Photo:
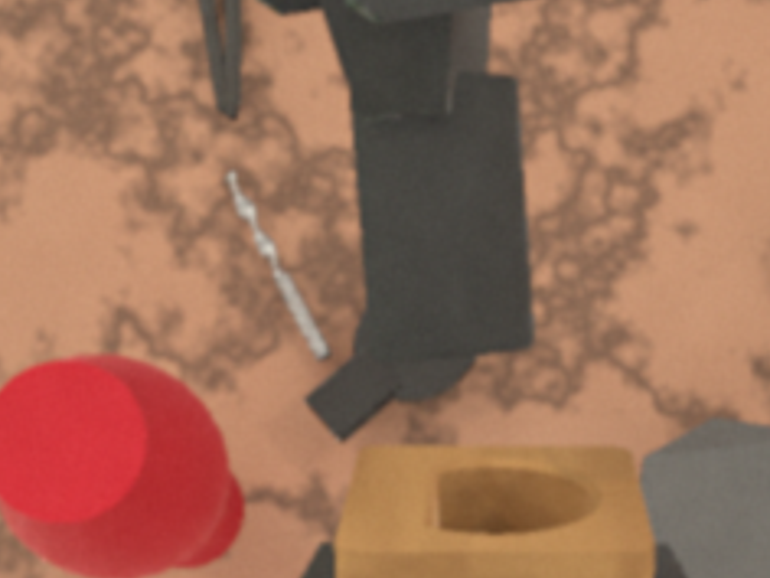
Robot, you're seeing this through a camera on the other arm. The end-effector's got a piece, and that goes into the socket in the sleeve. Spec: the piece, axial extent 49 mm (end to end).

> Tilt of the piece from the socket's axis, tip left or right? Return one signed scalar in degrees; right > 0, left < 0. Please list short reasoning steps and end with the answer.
Tip at x=439, y=354
20 mm back along its center line: x=420, y=103
If it were straight, that would be at x=437, y=102
The difference has a component of 18.5 px left
At about 12.79 px/mm, that's 18.5 / 12.79 = 1.4 mm
Its back end leans asin(1.4 / 20) = 4° that way, so its tip points right
=> 4
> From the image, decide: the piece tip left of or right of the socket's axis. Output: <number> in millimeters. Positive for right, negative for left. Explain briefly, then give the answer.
Tip at x=439, y=354, socket at x=495, y=493
Gap along the axis ≈ 11.8 mm
Pushed straight in, it lands at x=440, y=490
Its miss has a component of 54.3 px left
Scale that way ≈ 11.92 px/mm
Offset = 54.3 / 11.92 = 4.6 mm
=> -4.6
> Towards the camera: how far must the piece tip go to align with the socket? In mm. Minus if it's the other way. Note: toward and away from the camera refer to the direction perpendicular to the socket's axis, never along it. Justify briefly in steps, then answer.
Tip at x=439, y=354, socket at x=495, y=493
Gap along the axis ≈ 11.8 mm
Pushed straight in, it lands at x=440, y=490
Its miss has a component of 3.7 px farther from the camera
Scale that way ≈ 4.24 px/mm
Offset = 3.7 / 4.24 = 0.9 mm
=> 0.9
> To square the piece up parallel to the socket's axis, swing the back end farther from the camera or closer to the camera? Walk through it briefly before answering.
If it were straight, the piece would be seen about 74° from end-on
It's seen about 87° from end-on
Its back end leans 87 - 74 = 13° farther from the camera, so its tip points closer to the camera
=> Closer
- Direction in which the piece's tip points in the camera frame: [0.07, 0.99, 0.14]
